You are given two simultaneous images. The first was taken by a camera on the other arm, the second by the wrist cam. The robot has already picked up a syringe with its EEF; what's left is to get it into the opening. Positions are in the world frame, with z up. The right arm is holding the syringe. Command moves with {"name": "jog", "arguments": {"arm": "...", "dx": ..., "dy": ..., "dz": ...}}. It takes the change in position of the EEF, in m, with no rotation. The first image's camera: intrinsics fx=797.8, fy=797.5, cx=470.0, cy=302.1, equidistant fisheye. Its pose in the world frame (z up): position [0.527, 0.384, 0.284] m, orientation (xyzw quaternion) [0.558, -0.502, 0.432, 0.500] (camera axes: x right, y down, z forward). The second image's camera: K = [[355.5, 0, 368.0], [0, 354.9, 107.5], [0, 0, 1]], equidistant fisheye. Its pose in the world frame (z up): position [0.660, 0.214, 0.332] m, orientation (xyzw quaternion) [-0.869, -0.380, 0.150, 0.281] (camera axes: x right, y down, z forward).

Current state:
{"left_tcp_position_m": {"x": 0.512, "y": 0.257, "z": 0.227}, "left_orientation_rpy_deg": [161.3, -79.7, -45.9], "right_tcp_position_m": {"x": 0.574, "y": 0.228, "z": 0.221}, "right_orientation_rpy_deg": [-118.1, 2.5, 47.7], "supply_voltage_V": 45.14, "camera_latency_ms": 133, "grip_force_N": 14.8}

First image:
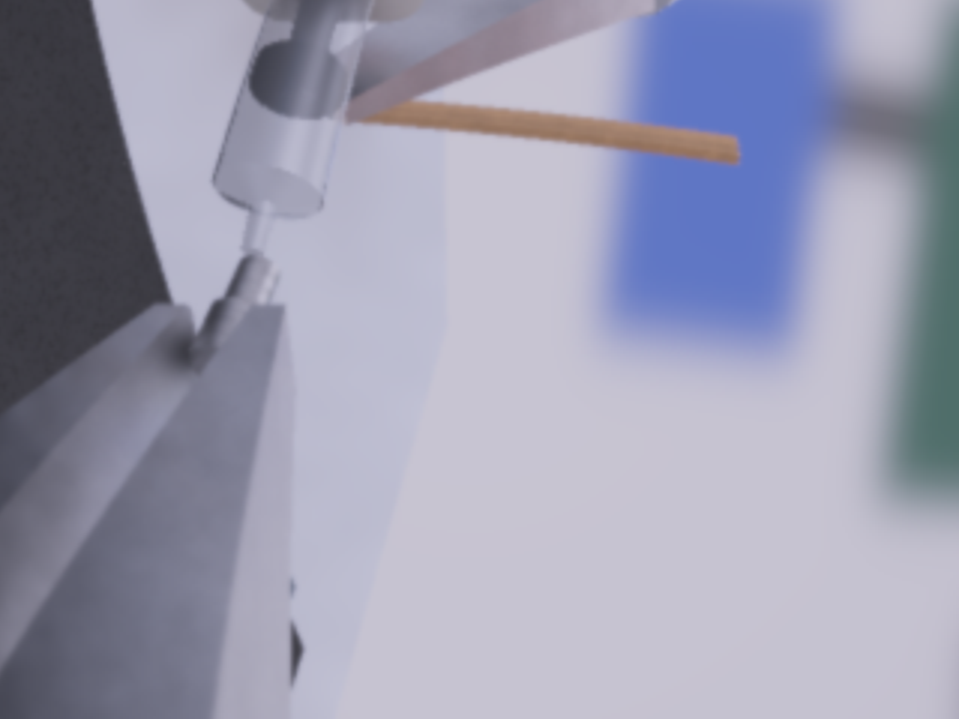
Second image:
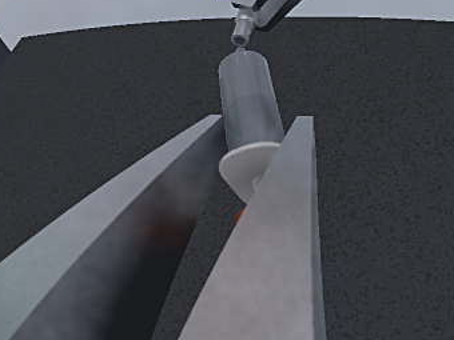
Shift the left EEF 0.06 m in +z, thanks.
{"name": "jog", "arguments": {"arm": "left", "dx": 0.000, "dy": 0.000, "dz": 0.060}}

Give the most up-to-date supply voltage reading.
45.14 V

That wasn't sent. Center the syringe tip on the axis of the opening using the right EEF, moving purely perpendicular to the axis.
{"name": "jog", "arguments": {"arm": "right", "dx": 0.000, "dy": -0.001, "dz": 0.003}}
